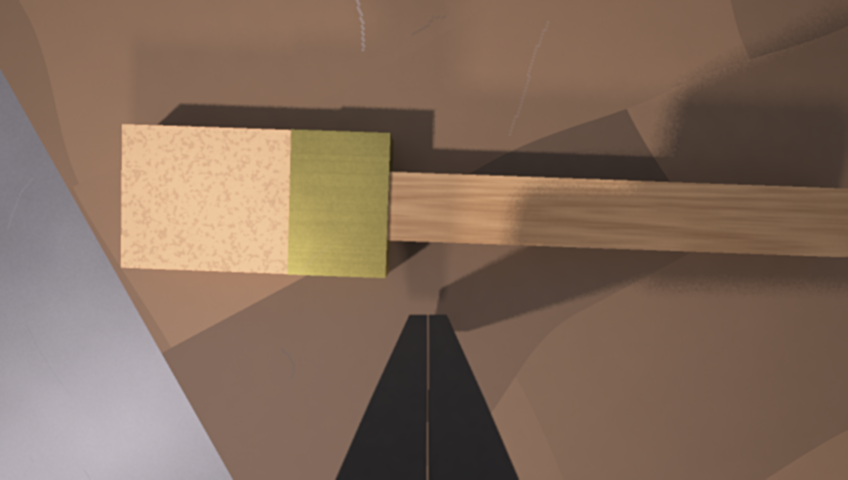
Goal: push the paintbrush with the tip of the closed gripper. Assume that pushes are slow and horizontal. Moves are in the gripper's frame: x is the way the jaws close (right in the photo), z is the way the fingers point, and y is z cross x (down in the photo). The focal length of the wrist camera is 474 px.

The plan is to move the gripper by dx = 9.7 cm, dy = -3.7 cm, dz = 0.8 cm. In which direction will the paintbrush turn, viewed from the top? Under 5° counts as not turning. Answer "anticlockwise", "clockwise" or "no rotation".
anticlockwise

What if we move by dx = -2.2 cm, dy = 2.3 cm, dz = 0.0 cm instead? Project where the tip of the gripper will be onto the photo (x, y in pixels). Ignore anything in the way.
[350, 403]

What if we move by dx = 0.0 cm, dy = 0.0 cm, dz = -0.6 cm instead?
[428, 341]
